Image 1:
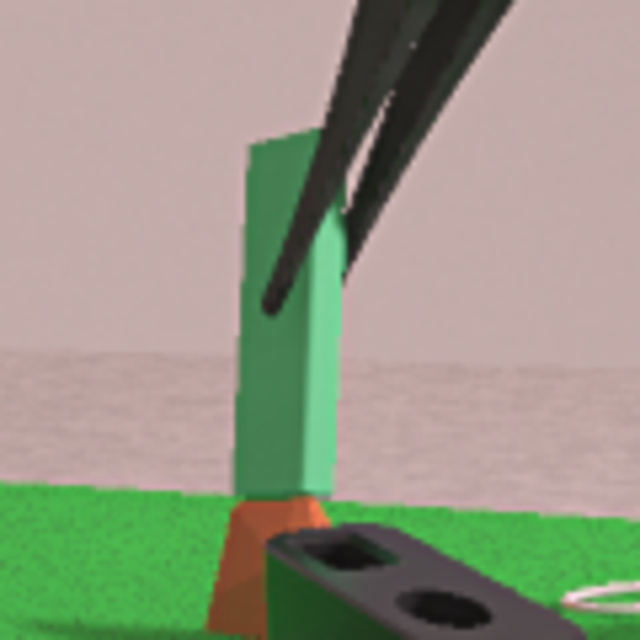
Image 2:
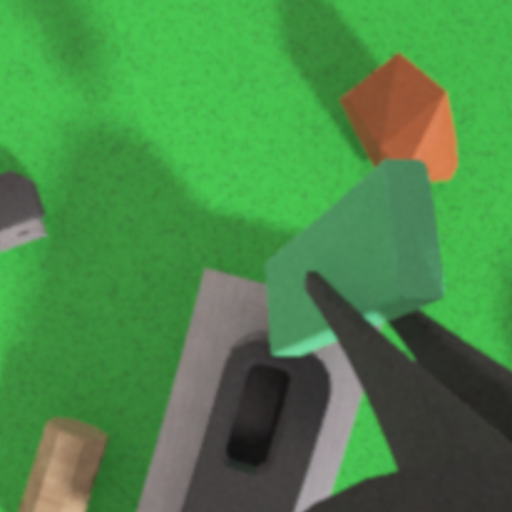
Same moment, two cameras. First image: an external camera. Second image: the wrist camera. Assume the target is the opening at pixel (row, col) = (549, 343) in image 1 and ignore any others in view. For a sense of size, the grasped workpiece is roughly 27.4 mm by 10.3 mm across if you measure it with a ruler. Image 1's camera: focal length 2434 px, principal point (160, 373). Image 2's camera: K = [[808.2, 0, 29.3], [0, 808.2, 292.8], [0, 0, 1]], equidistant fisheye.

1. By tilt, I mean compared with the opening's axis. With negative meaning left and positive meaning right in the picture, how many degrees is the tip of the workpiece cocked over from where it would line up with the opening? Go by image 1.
-4.6°

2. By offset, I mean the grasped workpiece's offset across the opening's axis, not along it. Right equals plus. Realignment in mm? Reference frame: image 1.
13 mm

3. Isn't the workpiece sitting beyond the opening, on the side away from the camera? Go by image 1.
Yes

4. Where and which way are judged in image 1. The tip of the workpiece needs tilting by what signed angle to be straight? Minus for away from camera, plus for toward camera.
-18.8°

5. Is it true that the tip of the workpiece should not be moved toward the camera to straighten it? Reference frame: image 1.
Yes
